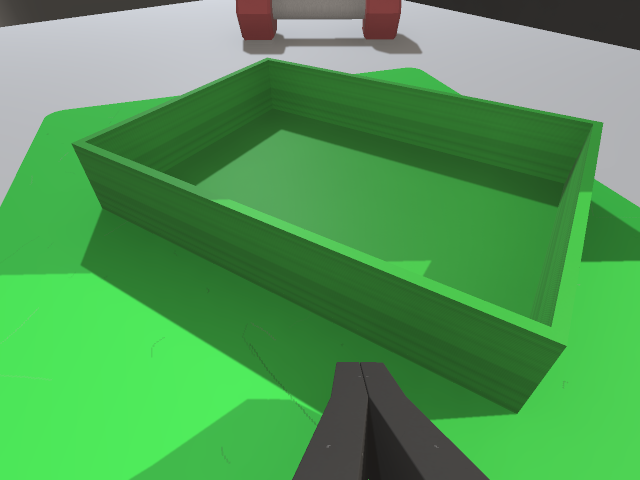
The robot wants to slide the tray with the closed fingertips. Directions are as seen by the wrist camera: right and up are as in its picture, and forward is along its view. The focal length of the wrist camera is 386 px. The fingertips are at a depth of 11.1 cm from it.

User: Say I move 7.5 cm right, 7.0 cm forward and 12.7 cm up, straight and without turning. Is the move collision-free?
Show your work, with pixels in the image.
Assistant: Path of the gripper's tip: (359, 397) to (504, 65)
Height above the table: 1.1 cm to 5.9 cm
After 1.8 cm, a finger hits the tray at (405, 309).
Answer: No

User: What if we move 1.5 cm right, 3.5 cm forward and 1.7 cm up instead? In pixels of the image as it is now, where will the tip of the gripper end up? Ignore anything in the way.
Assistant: (390, 313)
